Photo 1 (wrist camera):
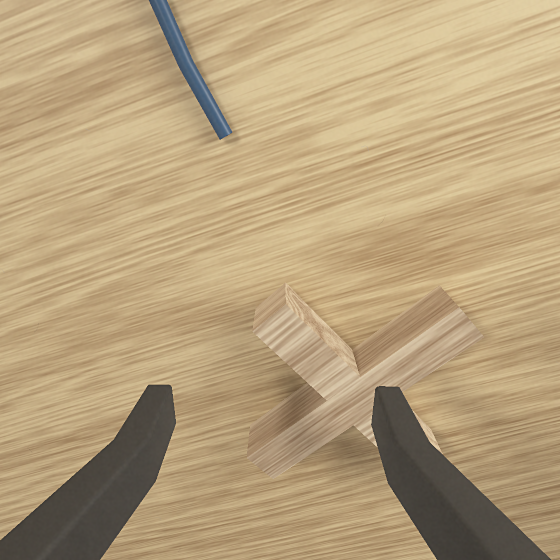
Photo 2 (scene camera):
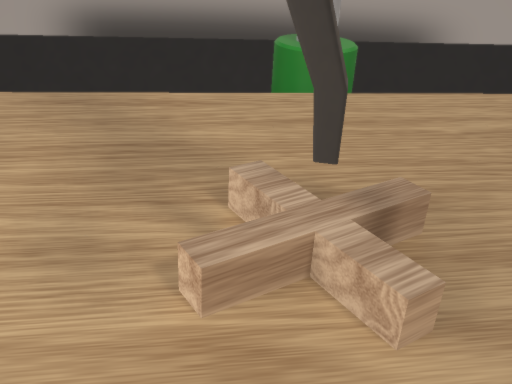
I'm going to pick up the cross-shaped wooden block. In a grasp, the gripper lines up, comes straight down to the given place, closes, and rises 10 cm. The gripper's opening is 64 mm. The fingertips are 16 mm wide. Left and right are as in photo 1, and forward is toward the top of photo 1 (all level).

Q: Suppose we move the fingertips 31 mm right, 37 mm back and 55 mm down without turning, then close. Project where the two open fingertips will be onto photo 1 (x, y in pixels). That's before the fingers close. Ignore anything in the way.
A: [274, 390] and [407, 391]

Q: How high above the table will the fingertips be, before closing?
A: 8 mm

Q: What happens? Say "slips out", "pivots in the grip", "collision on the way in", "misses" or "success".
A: success

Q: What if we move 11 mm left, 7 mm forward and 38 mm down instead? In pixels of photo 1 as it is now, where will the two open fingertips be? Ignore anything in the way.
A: [168, 326] and [327, 327]

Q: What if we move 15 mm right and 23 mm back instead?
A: [225, 459] and [411, 461]
